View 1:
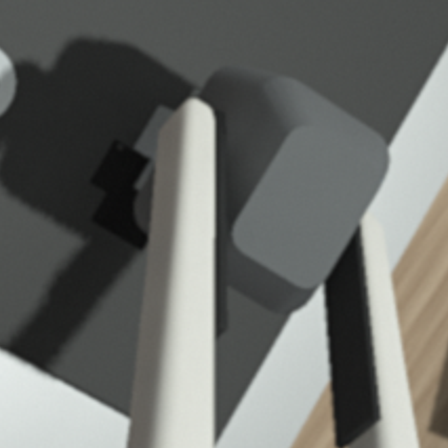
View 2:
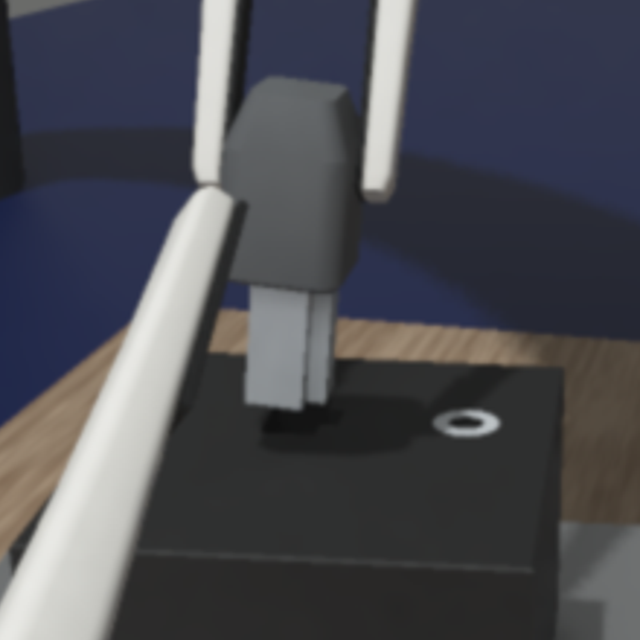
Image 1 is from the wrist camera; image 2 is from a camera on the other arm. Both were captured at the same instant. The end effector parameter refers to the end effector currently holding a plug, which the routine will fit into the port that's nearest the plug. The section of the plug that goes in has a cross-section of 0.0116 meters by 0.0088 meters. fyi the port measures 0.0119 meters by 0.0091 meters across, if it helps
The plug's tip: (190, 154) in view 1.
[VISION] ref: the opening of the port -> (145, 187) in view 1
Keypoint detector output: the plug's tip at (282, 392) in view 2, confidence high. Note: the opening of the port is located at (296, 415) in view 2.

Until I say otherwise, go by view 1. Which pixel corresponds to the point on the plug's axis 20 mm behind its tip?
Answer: (249, 181)
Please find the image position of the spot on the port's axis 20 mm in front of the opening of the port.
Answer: (218, 218)
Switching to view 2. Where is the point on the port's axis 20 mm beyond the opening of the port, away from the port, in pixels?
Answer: (289, 258)
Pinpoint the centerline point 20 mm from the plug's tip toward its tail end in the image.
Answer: (292, 228)
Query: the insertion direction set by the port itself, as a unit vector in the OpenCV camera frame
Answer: [-0.02, 0.90, 0.44]
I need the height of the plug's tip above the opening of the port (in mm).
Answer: 5
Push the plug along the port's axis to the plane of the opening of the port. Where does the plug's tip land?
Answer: (284, 430)
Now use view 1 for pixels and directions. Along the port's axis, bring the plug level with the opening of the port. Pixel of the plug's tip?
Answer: (173, 148)
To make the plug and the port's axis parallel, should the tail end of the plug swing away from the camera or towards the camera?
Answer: away
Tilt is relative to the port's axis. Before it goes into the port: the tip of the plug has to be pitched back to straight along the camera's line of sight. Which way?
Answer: Toward the lens
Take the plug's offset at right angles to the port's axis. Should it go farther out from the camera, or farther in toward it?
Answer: Farther in toward the camera, 1 mm.
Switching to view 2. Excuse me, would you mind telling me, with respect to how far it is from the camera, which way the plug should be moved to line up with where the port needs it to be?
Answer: Farther from the camera
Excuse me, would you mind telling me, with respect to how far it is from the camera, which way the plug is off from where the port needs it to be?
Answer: Too near the camera
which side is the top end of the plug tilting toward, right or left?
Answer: right
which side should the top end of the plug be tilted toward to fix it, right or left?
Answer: left
